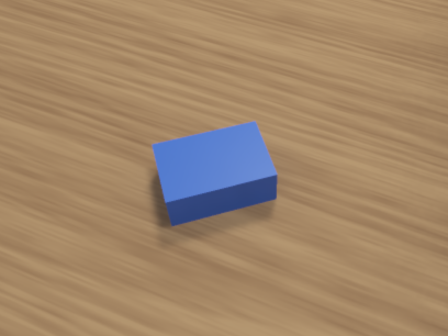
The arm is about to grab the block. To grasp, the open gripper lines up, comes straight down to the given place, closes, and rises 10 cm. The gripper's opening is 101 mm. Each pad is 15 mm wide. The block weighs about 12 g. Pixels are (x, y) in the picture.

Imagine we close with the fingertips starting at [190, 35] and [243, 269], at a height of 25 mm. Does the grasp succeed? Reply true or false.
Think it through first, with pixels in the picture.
Way in: clear.
Between the pads: nothing. They close 10 mm short of it.
Answer: false
